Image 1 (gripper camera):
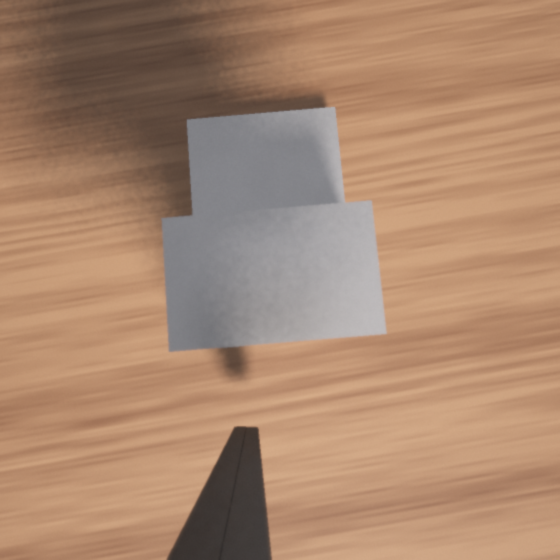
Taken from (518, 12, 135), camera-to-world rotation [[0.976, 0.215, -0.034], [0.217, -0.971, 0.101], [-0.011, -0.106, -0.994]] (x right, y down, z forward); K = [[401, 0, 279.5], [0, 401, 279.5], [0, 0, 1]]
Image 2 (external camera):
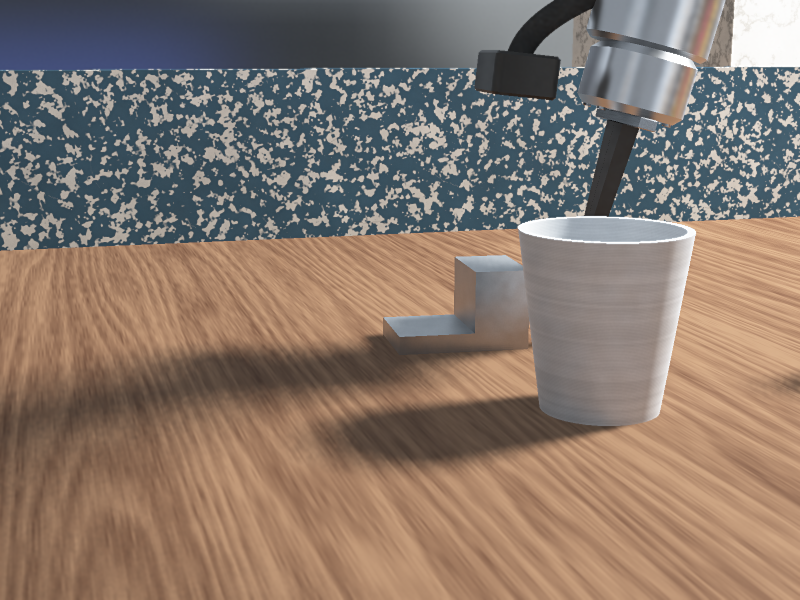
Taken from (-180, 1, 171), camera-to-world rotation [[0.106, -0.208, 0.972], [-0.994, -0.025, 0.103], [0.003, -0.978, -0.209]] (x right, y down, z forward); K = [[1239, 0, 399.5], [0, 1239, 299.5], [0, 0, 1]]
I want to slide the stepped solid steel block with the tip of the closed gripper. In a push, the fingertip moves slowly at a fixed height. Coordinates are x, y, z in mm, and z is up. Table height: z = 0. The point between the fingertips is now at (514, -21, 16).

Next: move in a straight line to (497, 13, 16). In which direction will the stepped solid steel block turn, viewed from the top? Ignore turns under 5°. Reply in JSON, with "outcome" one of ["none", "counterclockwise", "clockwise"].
{"outcome": "clockwise"}
